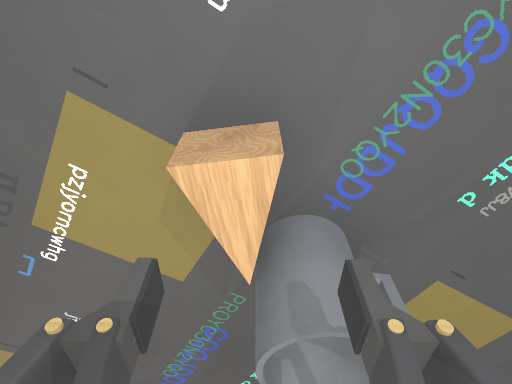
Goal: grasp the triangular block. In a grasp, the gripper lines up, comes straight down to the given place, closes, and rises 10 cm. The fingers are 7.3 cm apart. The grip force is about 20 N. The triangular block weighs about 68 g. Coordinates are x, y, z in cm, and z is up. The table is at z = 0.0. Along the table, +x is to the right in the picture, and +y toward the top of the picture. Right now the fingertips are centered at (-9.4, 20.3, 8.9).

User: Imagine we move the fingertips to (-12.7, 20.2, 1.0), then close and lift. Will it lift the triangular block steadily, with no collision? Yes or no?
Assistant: No

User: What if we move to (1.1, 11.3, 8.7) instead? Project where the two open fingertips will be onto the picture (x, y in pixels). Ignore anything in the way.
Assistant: (372, 379) and (498, 379)

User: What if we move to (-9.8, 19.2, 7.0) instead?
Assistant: (166, 259) and (319, 260)
